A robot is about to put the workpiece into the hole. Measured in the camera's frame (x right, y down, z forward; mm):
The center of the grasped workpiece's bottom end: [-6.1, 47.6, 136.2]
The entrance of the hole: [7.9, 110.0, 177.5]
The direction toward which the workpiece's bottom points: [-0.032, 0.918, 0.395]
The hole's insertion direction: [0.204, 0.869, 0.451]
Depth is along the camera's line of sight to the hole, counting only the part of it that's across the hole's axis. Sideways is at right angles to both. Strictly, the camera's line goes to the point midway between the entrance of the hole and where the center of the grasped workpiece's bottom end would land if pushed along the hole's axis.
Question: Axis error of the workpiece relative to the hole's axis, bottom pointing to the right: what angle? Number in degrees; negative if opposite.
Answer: -14
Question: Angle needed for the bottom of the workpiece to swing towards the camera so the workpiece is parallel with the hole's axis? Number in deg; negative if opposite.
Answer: 0
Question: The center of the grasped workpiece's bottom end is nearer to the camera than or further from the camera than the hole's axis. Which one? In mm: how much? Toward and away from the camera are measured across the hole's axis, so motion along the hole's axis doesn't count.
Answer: Nearer, 8.0 mm
